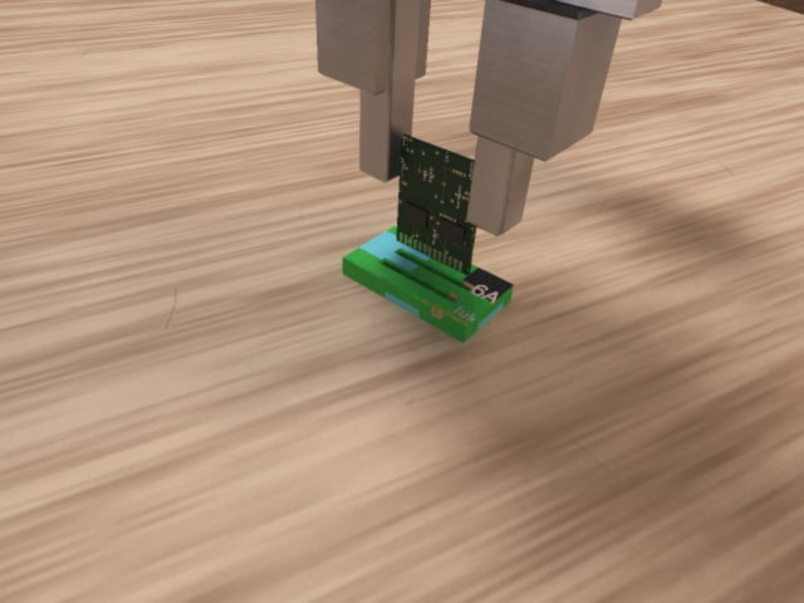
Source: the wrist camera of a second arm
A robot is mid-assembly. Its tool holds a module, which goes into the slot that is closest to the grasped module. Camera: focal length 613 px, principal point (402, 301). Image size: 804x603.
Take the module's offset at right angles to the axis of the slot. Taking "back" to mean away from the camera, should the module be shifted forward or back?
back

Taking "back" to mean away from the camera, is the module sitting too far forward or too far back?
too far forward

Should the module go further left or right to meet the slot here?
right

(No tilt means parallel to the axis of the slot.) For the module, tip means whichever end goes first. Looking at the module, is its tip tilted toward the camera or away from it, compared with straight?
toward

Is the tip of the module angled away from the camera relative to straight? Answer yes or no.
no

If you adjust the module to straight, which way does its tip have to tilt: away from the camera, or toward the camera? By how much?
Away from the camera, 3 degrees
